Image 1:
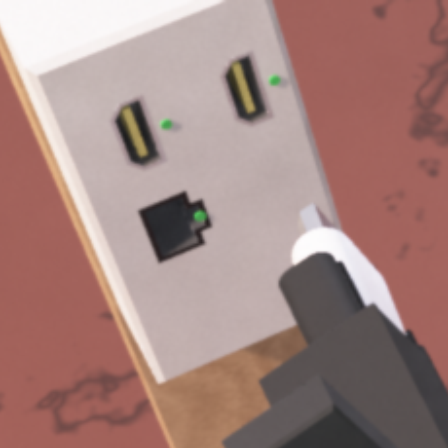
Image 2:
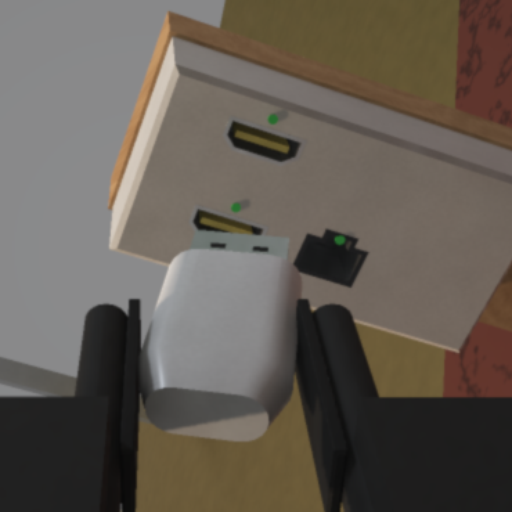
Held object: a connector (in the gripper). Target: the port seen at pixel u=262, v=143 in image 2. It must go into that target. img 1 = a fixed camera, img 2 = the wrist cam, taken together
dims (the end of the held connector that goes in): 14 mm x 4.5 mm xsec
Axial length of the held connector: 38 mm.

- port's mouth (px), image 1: (245, 91)
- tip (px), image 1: (326, 237)
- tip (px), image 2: (241, 245)
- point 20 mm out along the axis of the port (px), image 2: (275, 182)
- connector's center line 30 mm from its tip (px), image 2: (215, 369)
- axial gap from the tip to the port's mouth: 46.3 mm
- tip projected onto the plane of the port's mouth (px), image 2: (220, 139)
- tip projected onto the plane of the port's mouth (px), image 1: (223, 60)

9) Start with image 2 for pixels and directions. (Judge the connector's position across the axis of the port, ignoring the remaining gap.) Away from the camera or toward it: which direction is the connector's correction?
Away from the camera.

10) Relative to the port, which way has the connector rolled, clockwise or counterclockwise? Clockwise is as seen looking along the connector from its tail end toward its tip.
counterclockwise

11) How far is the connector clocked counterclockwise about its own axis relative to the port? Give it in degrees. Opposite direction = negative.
19

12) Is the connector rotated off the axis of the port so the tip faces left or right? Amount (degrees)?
right, 12 deg

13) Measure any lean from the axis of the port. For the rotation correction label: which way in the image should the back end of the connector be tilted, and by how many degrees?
Right, 12°

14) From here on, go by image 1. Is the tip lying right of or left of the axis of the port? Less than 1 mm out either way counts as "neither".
neither

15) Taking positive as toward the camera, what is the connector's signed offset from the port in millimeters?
+8.4 mm

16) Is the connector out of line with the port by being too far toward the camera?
Yes

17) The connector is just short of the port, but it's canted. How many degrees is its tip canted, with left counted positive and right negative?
-6°
